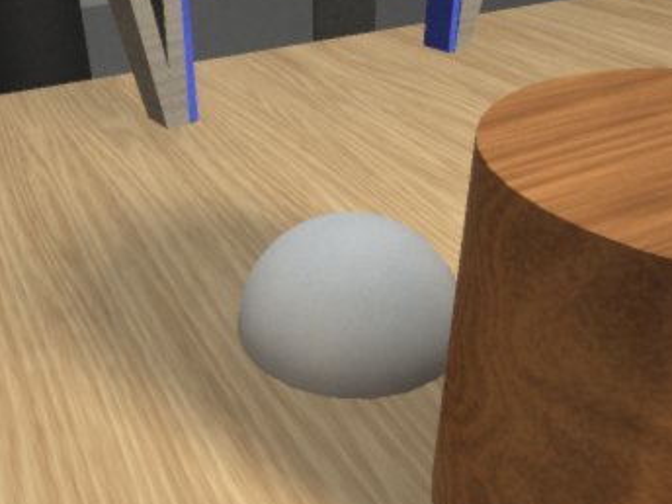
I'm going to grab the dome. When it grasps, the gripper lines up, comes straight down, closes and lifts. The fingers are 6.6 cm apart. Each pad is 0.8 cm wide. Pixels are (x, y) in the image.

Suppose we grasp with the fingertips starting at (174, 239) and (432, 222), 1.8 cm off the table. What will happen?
It slips out as the fingers close.
